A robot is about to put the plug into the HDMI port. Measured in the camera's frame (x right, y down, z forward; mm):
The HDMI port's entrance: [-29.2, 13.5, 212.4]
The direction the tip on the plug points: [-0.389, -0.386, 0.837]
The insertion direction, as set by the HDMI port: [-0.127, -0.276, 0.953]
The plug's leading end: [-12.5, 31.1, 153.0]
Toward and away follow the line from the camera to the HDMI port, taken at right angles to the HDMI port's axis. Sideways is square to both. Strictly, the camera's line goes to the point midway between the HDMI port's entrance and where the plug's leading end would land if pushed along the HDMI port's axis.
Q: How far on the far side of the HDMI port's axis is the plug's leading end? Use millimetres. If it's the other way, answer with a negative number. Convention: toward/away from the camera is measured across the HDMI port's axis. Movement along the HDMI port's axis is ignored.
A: 0.5
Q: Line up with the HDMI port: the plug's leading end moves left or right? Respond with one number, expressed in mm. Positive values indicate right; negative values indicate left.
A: -8.7
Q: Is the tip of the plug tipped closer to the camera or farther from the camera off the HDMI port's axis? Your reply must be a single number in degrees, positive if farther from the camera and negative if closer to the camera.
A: -8
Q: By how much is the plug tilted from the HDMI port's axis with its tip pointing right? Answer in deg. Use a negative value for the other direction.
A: -16
